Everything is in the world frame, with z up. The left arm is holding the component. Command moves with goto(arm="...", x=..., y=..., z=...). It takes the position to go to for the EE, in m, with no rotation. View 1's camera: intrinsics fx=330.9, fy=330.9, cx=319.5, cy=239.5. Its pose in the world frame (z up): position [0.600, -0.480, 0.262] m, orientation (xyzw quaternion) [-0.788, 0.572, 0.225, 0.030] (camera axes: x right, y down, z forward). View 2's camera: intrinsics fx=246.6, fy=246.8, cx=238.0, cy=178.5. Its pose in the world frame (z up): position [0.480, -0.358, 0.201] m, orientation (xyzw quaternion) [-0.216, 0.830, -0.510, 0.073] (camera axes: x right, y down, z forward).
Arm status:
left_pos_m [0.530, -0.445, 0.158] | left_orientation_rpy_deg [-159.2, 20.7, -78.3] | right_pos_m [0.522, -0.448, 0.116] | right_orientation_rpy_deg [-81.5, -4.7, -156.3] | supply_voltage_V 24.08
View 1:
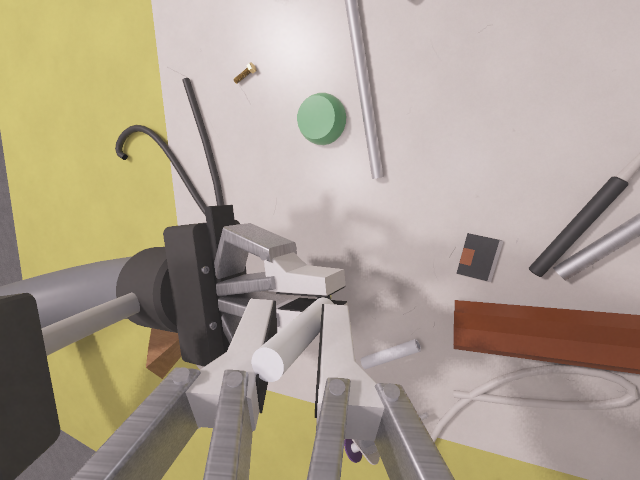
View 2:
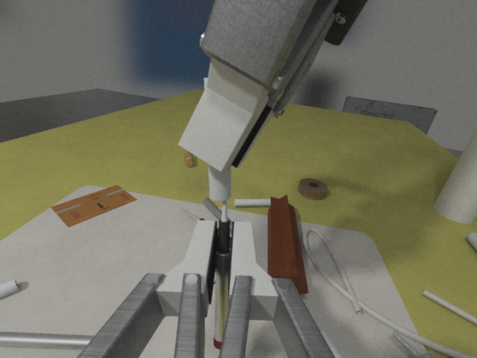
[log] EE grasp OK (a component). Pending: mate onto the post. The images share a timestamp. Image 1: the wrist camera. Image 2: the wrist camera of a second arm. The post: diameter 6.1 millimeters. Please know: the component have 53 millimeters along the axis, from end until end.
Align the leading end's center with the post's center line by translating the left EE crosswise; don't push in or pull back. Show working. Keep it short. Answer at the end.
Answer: Now at [0.530, -0.445, 0.158]
Move by [-0.002, 0.000, 0.001]
x: 0.530 - 0.002 = 0.528
y: -0.445 + 0.000 = -0.445
z: 0.158 + 0.001 = 0.159
Answer: goto(arm="left", x=0.528, y=-0.445, z=0.159)
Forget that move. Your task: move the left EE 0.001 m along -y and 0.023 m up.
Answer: goto(arm="left", x=0.530, y=-0.446, z=0.181)
